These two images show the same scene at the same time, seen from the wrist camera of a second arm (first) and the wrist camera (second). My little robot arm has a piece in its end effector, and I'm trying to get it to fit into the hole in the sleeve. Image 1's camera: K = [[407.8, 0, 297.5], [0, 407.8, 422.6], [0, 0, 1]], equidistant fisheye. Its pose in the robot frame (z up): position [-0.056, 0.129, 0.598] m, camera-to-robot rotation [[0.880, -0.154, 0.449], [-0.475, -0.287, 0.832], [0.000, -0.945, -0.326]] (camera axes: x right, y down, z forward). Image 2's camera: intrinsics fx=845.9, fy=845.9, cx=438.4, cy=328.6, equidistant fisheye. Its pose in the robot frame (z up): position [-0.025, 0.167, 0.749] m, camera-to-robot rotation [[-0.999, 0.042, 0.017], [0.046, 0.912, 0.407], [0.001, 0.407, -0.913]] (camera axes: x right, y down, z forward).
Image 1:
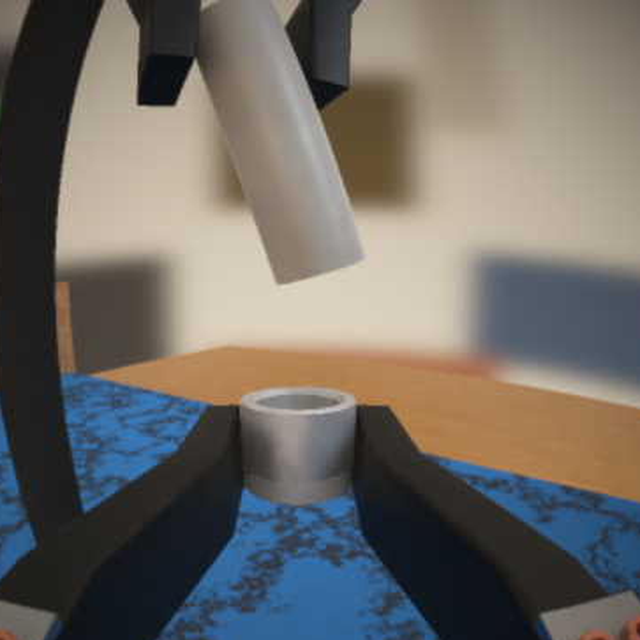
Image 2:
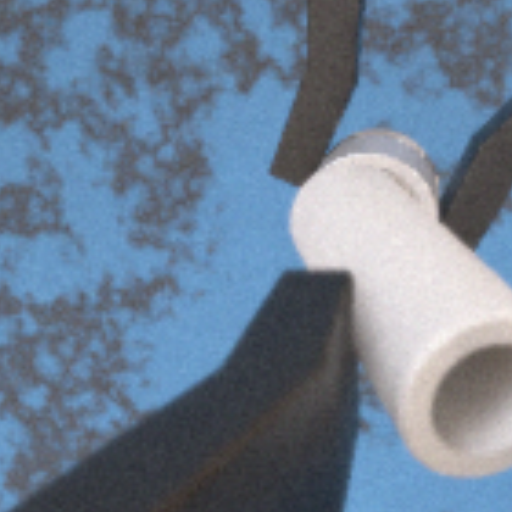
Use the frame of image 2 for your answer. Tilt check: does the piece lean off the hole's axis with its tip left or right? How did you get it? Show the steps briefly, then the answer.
Tip at [348, 218]
50 mm back along its center line: [438, 333]
If it were straight, that would be at [303, 347]
The difference has a component of 125.6 px right
At about 7.77 px/mm, that's 125.6 / 7.77 = 16.2 mm
Its back end leans asin(16.2 / 50) = 19° that way, so its tip points left
Answer: Left
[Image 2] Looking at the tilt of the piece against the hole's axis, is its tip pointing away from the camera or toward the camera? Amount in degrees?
7 deg away
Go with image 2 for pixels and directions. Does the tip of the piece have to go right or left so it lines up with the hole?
Right
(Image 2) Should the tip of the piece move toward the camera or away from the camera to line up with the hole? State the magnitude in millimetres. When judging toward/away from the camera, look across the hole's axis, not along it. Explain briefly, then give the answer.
Image 2: tip at [348, 218], hole at [368, 220]
Image 1: tip at [320, 270], hole at [297, 397]
Let g be the gap along the axis, d the offset away from image 2's camera, and s the offset to the right in image 2
s ≈ -4.0 mm
In image 2 it looks 0.7 mm out along the axis: 0.34 g + 0.94 d + 0.03 s = 0.7
In image 1 it looks 29.2 mm out along the axis: 0.98 g + 0.22 d - 0.03 s = 29.2
Solving: g = 32.1 mm, d = -10.7 mm
Answer: 10.7 mm away
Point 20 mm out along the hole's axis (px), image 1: [297, 321]
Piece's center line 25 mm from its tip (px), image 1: [286, 168]
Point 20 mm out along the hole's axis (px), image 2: [358, 253]
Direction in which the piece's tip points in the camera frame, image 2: [-0.33, -0.41, 0.85]
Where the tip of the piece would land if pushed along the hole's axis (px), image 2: [366, 170]
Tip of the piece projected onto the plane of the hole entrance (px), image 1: [319, 407]
